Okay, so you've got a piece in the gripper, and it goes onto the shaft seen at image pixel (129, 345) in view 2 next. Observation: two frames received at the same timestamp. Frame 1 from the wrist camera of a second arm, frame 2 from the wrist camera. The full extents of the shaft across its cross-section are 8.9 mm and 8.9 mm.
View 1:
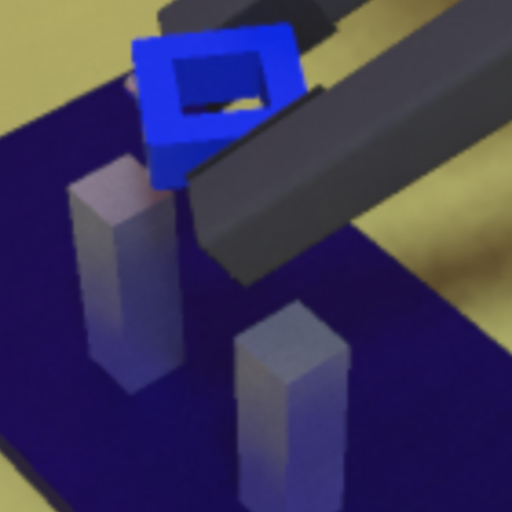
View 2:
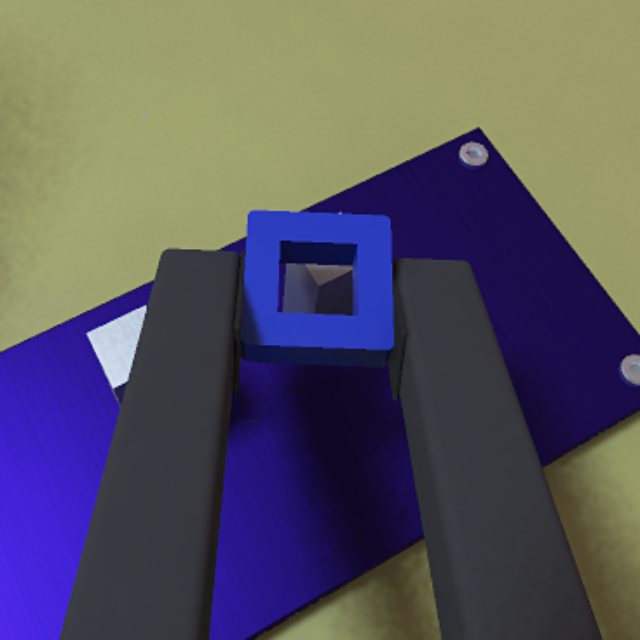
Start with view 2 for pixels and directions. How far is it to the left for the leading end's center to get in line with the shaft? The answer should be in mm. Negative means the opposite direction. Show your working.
Leading end at (315,298), shaft at (129,345)
Gap along the axis ≈ 9.3 mm
Pushed straight on, it lands at (311,325)
Its miss has a component of 182.4 px to the right
Scale that way ≈ 7.29 px/mm
Offset = 182.4 / 7.29 = 25.0 mm
So: 25.0
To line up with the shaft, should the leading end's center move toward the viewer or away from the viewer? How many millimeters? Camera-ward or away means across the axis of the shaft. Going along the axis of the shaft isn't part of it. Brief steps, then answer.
View 2: leading end at (315,298), shaft at (129,345)
View 1: leading end at (223,129), shaft at (291,341)
Let g be the gap along the axis, d the offset away from view 2's camera, and s the offset to the right in view 2
s ≈ 25.0 mm
In view 2 it looks -2.3 mm out along the axis: 0.37 g + 0.89 d - 0.25 s = -2.3
In view 1 it looks 23.6 mm out along the axis: 0.69 g - 0.21 d + 0.69 s = 23.6
Solving: g = 9.4 mm, d = 0.5 mm
So: 0.5 mm toward
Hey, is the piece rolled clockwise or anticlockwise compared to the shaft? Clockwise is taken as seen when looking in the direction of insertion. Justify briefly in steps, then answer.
Across its leading end, its midline runs from (244,295) to (385,301)
Matched to the shaft, that would run from (252,329) to (375,268)
So it's rolled about 31° clockwise
So: clockwise
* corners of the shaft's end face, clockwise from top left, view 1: (234,337), (297,300), (349,345), (286,384)
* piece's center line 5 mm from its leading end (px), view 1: (221,93)
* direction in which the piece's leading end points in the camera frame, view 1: [0.01, 0.57, 0.82]
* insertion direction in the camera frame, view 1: [0.01, 0.57, 0.82]
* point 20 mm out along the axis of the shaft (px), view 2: (108,284)
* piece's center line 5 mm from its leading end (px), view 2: (317,282)
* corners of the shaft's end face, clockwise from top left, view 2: (86,333), (145,305), (173,358), (113,388)
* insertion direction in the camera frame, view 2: [-0.03, 0.46, 0.89]
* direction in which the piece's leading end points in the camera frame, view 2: [-0.03, 0.46, 0.89]
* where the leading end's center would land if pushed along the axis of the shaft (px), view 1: (225,193)
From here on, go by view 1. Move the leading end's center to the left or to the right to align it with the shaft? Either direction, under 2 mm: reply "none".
right
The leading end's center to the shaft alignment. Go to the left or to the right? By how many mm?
7.2 mm right
